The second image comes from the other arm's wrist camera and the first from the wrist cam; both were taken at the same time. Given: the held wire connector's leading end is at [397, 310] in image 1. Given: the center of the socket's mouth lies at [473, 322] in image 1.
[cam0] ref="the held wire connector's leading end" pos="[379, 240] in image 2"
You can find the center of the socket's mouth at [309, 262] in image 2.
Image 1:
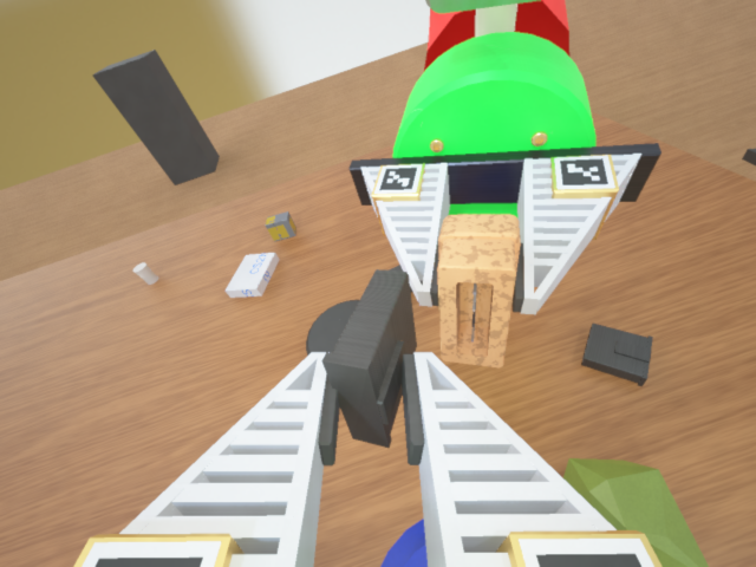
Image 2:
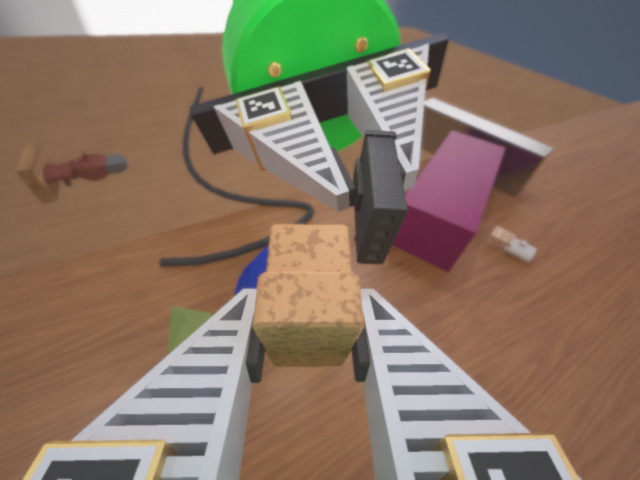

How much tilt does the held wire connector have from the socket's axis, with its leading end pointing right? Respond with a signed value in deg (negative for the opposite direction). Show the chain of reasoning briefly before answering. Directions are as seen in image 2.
Leading end at [379, 240]
20 mm back along its center line: [373, 188]
If it were straight, that would be at [370, 188]
The difference has a component of 2.8 px right
At about 3.21 px/mm, that's 2.8 / 3.21 = 0.9 mm
Its back end leans asin(0.9 / 20) = 3° that way, so its leading end points left
So: -3
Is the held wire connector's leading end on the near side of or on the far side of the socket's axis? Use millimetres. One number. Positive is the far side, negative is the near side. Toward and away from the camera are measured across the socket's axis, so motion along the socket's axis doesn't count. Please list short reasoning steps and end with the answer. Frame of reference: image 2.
Image 2: leading end at [379, 240], socket at [309, 262]
Image 1: leading end at [397, 310], socket at [473, 322]
Let g be the gap along the axis, d the offset away from image 2's camera, and s the offset to the right in image 2
s ≈ 19.8 mm
In image 2 it looks 6.1 mm out along the axis: 0.87 g - 0.49 d + 0.07 s = 6.1
In image 1 it looks -1.0 mm out along the axis: 0.71 g + 0.7 d - 0.08 s = -1.0
Solving: g = 3.7 mm, d = -3.0 mm
So: -3.0
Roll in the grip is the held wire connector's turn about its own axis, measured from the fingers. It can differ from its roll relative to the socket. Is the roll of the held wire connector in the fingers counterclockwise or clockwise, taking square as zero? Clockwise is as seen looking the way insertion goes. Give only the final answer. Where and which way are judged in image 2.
counterclockwise
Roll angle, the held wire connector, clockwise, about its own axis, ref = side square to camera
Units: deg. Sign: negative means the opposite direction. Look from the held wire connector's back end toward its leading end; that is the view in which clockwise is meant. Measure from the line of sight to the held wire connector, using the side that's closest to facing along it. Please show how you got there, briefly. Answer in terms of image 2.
Across its leading end, its midline runs from [363, 240] to [394, 241]
Square to the camera, that would run from [363, 242] to [394, 239]
So it's rolled about 15° counterclockwise
So: -15
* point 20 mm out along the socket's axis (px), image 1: [467, 386]
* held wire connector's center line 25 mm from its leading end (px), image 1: [366, 390]
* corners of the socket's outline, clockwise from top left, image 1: [456, 281], [493, 284], [487, 357], [456, 353]
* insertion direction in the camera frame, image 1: [0.27, -0.63, 0.73]
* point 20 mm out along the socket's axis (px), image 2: [309, 208]
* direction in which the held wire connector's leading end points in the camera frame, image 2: [-0.03, 0.83, -0.56]
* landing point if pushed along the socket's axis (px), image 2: [380, 252]
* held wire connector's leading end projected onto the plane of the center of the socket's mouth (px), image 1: [400, 301]
